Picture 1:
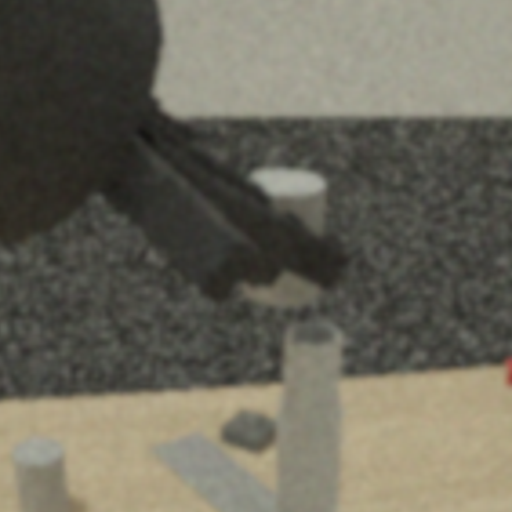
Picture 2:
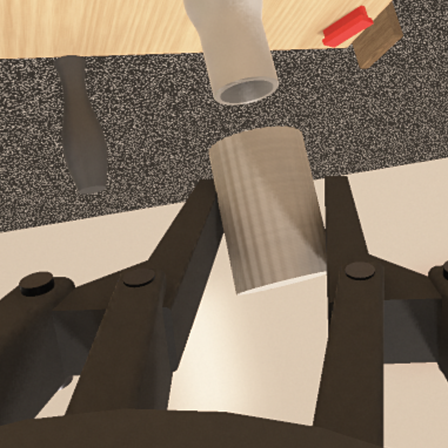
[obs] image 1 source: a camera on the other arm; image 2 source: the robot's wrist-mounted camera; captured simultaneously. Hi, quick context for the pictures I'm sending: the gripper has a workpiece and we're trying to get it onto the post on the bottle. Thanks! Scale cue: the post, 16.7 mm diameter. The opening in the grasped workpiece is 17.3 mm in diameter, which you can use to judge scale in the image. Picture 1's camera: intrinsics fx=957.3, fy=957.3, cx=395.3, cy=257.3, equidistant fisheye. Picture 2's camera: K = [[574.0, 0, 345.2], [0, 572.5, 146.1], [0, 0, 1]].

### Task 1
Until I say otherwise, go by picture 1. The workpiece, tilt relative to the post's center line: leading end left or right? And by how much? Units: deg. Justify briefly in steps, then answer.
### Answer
Leading end at (281, 289)
30 mm back along its center line: (285, 187)
If it were straight, that would be at (284, 185)
The difference has a component of 1.2 px right
At about 3.75 px/mm, that's 1.2 / 3.75 = 0.3 mm
Its back end leans asin(0.3 / 30) = 1° that way, so its leading end points left
Answer: Left, 1°
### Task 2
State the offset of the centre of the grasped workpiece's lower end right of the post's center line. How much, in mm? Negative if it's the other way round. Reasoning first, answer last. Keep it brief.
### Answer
Leading end at (281, 289), post at (313, 333)
Gap along the axis ≈ 17.4 mm
Pushed straight on, it lands at (280, 345)
Its miss has a component of 33.1 px left
Scale that way ≈ 3.46 px/mm
Offset = 33.1 / 3.46 = 9.6 mm
Answer: -9.6
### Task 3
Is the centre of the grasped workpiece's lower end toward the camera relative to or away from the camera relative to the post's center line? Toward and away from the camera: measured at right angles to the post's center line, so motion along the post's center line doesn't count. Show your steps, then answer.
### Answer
Picture 1: leading end at (281, 289), post at (313, 333)
Picture 2: leading end at (256, 143), post at (247, 92)
Let g be the gap along the axis, d the offset away from picture 1's camera, and s the offset to the right in picture 1
s ≈ -9.6 mm
In picture 1 it looks 12.0 mm out along the axis: 0.9 g + 0.44 d + 0.01 s = 12.0
In picture 2 it looks -0.9 mm across the axis (right is positive): 0.8 d - 0.6 s = -0.9
Solving: g = 17.5 mm, d = -8.3 mm
Answer: Toward
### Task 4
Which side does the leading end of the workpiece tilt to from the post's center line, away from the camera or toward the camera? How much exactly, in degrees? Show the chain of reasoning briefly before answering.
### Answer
If it were straight, the workpiece would be seen about 67° from end-on
It's seen about 65° from end-on
Its back end leans 67 - 65 = 2° toward the camera, so its leading end points away from the camera
Answer: Away, 2°
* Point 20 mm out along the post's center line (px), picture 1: (316, 270)
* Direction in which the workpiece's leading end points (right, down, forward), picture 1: [-0.09, 0.92, 0.39]
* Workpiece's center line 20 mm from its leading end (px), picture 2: (274, 230)
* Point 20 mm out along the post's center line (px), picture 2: (266, 166)
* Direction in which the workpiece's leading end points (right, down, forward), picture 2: [-0.24, -0.94, 0.25]
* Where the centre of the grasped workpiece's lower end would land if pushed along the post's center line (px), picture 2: (238, 73)
